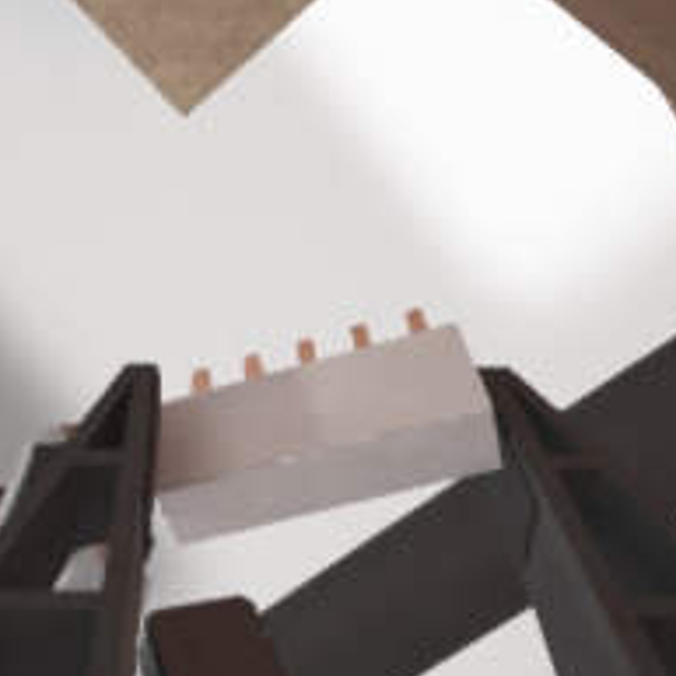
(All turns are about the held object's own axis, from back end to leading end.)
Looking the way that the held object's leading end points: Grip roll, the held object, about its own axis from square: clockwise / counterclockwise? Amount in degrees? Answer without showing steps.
18° counterclockwise
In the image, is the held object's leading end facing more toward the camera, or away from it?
Away
